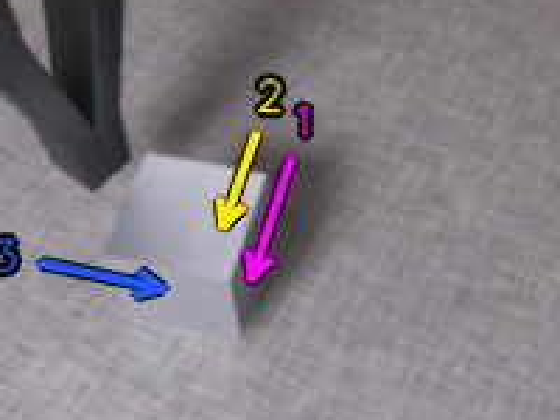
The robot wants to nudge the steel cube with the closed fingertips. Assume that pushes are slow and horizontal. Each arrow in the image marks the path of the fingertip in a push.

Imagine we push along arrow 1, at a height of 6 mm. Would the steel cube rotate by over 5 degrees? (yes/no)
yes
